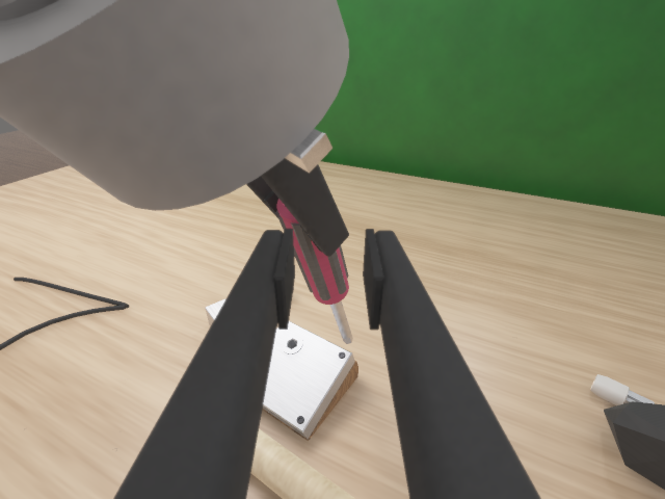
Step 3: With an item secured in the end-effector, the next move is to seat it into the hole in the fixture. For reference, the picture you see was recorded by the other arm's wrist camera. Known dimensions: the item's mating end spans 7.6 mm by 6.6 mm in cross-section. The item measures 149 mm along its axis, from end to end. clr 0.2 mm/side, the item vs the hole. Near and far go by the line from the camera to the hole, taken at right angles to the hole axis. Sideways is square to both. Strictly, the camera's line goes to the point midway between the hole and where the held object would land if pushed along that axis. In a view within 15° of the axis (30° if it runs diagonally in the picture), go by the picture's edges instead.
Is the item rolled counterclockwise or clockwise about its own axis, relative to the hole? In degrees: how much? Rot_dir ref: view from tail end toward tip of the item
Can't tell exactly from this view: somewhere between 25 degrees clockwise and 4 degrees counterclockwise. I'd look again from closer, or from another side.

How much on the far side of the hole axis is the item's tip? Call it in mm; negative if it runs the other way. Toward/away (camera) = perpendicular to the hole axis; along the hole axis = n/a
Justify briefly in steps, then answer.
Tip at (348, 339), hole at (292, 343)
Gap along the axis ≈ 2.1 mm
Pushed straight in, it lands at (348, 341)
Its miss has a component of 21.5 px to the near side
Scale that way ≈ 1.17 px/mm
Offset = 21.5 / 1.17 = 18.4 mm
So: -18.4

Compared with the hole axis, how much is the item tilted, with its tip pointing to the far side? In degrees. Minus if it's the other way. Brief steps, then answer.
If it were straight, the item would be seen about 30° from end-on
It's seen about 25° from end-on
Its tail end leans 30 - 25 = 5° to the near side, so its tip points to the far side
So: 5
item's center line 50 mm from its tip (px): (337, 307)
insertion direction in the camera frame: [0.19, 0.67, 0.72]
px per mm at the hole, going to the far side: 1.1
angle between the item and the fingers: 12 degrees
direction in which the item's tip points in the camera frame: [0.17, 0.60, 0.78]
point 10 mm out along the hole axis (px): (288, 337)
